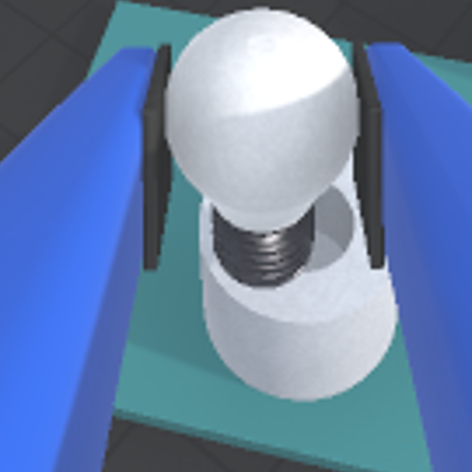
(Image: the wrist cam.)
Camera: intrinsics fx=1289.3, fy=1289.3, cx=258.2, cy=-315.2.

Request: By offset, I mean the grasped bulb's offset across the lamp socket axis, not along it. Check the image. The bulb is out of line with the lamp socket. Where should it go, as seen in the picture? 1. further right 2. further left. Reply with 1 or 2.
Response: 1

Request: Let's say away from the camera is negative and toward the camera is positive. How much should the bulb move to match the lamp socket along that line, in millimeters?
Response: -6.2 mm
